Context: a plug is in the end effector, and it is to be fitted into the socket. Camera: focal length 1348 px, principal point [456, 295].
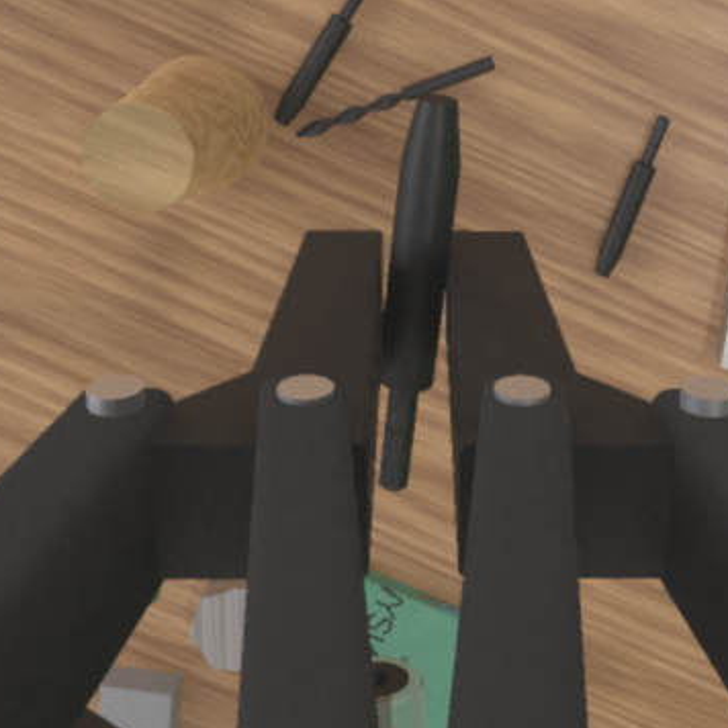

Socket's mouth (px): [376, 678]
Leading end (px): [392, 486]
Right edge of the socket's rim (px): [391, 678]
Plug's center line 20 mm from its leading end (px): [410, 332]
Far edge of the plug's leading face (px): [392, 481]
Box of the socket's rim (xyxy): [361, 671, 390, 686]
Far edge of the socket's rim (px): [376, 671]
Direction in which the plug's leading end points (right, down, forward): [-0.12, 0.92, 0.38]
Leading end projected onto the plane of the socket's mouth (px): [393, 682]
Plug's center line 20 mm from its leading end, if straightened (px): [392, 323]
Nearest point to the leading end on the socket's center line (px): [374, 483]

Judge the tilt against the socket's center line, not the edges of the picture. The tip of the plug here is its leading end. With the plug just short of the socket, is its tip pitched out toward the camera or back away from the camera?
Back away from the camera

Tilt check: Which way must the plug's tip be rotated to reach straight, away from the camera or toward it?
The tip must be rotated 8° toward the camera.

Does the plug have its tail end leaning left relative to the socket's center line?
No

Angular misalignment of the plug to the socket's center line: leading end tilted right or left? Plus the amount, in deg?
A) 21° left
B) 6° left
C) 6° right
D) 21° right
B
